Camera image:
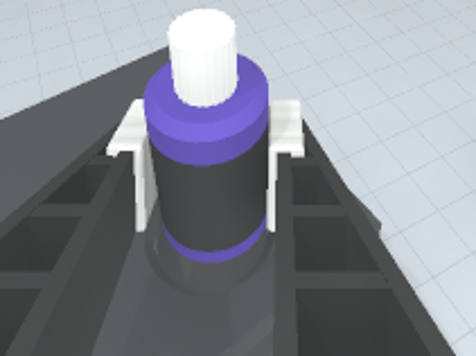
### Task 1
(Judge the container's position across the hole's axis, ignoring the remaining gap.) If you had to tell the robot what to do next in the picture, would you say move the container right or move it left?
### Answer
I'd say move it left.

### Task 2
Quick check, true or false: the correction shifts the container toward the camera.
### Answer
False
